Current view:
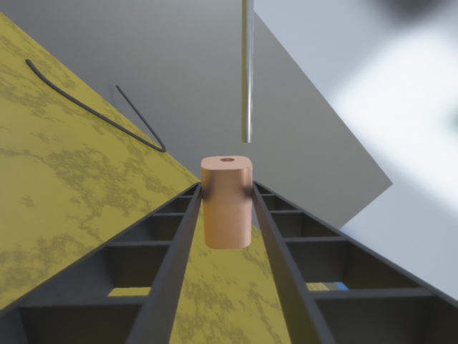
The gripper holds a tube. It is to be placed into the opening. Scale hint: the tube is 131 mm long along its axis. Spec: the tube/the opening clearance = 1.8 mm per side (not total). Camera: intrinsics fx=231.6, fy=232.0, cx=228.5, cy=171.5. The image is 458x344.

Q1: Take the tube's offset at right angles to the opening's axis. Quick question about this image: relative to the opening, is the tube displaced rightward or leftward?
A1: It's displaced rightward.
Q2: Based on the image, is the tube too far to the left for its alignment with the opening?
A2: No
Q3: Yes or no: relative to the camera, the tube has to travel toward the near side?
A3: No
